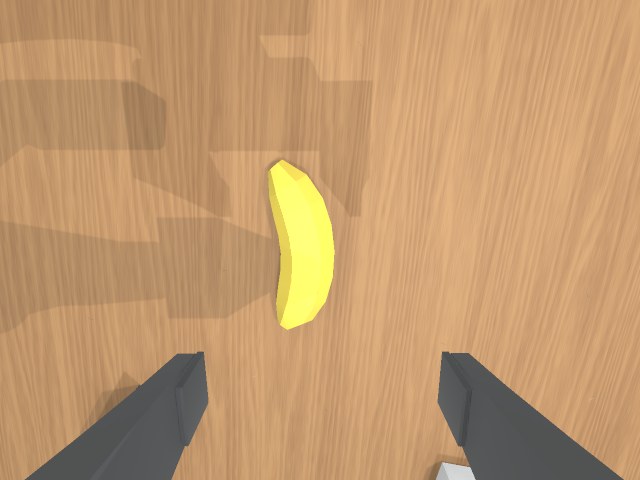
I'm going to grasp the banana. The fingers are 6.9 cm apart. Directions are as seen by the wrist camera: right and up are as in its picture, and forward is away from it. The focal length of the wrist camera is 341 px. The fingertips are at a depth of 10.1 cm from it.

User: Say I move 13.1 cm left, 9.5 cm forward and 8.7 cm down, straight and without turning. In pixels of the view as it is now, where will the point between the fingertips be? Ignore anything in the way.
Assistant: [93, 461]

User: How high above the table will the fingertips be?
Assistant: 4.9 cm

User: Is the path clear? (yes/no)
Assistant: yes

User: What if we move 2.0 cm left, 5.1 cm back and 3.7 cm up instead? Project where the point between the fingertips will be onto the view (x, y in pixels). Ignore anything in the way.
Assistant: [192, 265]

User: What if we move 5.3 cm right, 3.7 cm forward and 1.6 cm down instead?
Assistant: [453, 380]

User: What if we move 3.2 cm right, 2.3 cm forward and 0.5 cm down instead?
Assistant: [410, 366]

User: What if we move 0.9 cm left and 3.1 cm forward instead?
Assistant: [299, 345]

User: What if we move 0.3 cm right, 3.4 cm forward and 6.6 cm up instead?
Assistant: [328, 175]

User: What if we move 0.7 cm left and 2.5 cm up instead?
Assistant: [299, 291]

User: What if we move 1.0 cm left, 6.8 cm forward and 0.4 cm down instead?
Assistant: [301, 330]

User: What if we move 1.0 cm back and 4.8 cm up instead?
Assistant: [323, 214]
